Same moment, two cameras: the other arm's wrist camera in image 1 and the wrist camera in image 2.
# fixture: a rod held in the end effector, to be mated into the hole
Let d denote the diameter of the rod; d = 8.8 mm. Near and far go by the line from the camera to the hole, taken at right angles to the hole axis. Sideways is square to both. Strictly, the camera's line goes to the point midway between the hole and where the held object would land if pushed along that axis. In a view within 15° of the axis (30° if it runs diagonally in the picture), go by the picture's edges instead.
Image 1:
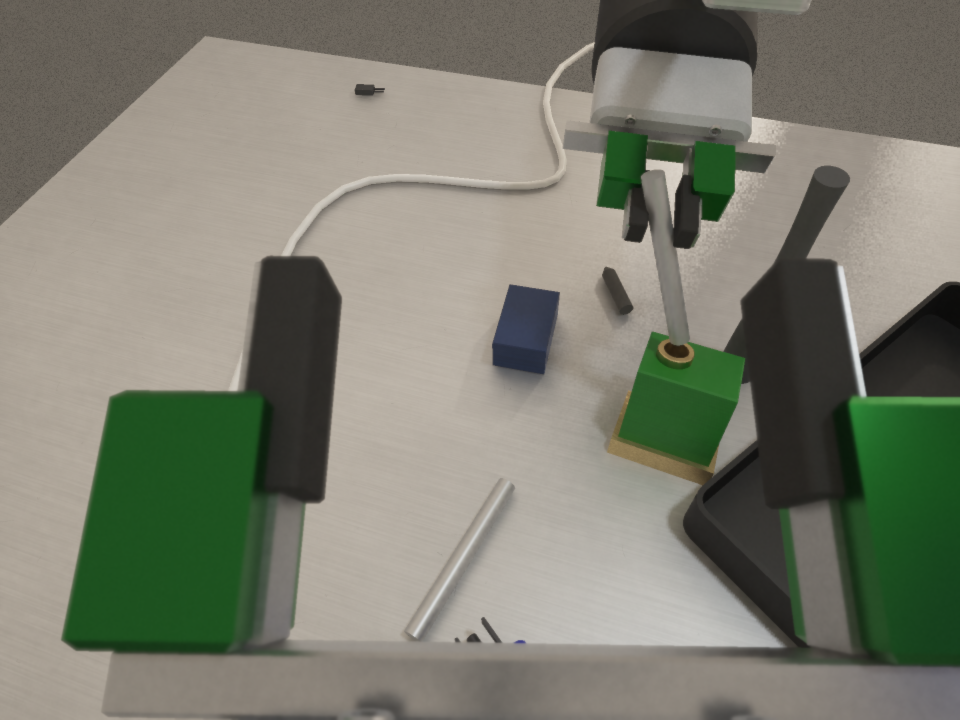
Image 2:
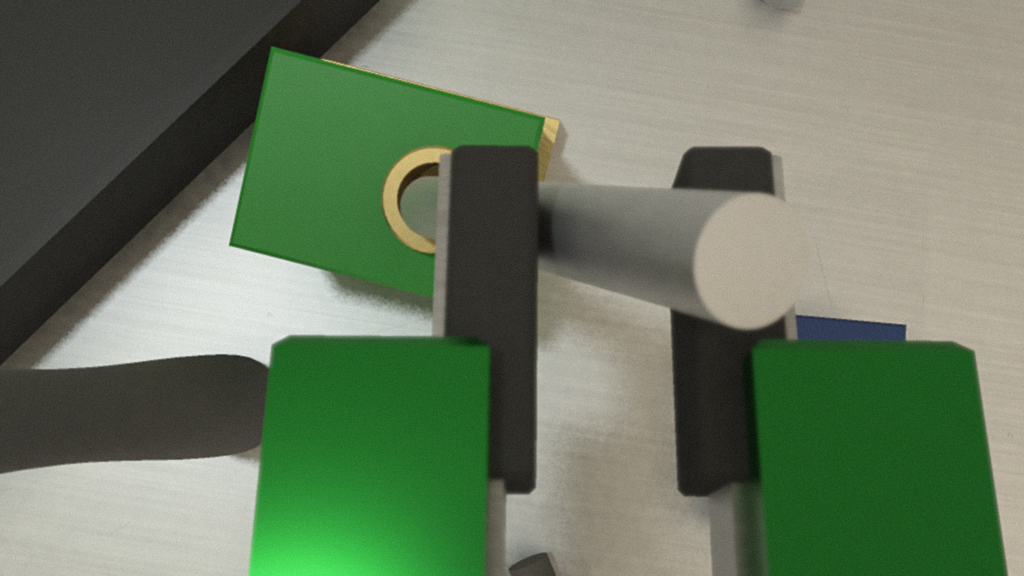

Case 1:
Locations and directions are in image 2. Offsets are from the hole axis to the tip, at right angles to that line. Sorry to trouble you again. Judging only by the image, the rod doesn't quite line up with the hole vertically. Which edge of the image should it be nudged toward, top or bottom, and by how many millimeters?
Top, 0.8 mm
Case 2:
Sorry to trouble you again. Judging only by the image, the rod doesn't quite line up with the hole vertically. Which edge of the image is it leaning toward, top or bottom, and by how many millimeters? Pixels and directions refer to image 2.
Bottom, 0.8 mm
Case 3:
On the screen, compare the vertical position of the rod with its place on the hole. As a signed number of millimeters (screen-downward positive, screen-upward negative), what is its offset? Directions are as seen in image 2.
+0.8 mm
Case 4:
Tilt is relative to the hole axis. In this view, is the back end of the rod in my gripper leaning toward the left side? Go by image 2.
No
